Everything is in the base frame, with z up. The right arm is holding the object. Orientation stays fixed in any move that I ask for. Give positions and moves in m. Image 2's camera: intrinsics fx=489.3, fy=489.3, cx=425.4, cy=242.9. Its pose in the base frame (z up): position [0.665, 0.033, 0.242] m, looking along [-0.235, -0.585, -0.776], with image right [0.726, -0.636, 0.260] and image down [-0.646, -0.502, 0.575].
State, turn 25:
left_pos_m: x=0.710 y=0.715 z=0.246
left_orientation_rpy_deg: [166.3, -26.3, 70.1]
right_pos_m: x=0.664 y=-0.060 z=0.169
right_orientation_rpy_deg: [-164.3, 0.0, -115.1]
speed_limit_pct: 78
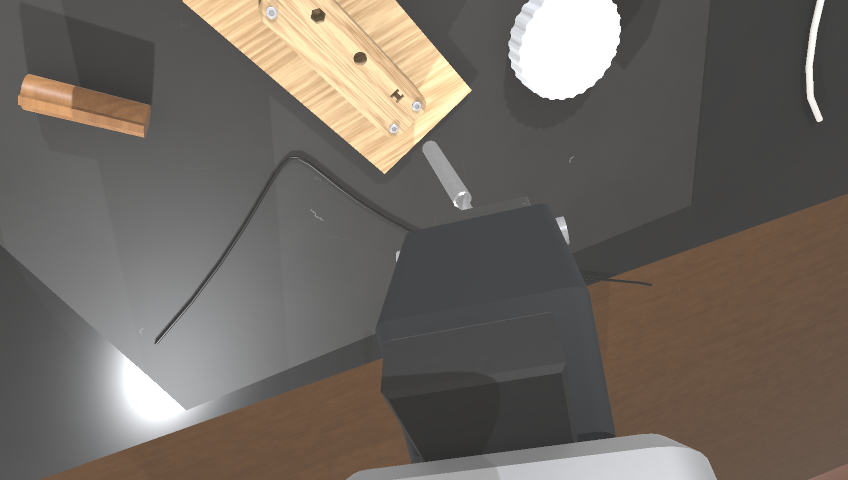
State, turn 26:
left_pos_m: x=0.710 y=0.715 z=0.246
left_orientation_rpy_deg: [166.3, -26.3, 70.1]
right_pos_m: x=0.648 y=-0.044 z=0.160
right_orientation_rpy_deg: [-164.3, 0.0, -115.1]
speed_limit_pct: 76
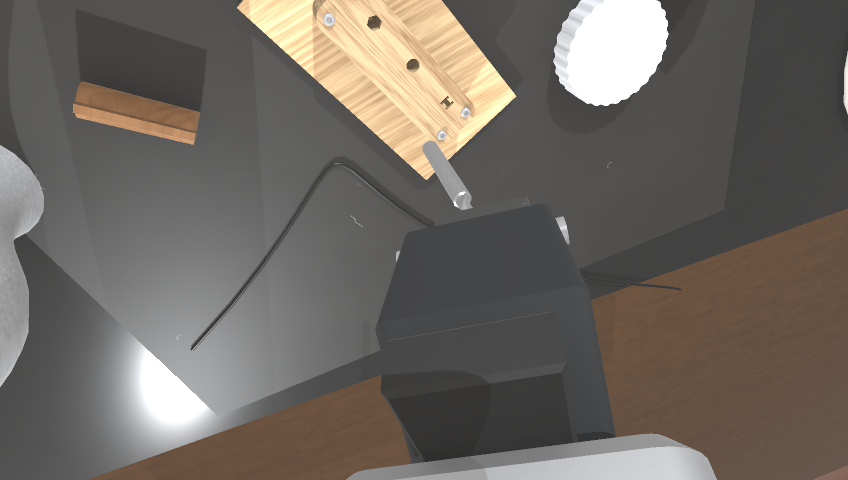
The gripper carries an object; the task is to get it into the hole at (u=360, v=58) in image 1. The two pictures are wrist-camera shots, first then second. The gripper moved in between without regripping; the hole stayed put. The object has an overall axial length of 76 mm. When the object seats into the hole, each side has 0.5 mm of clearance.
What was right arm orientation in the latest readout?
[-164.3, 0.0, -115.1]

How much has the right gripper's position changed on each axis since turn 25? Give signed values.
x=-0.016 y=0.016 z=-0.009
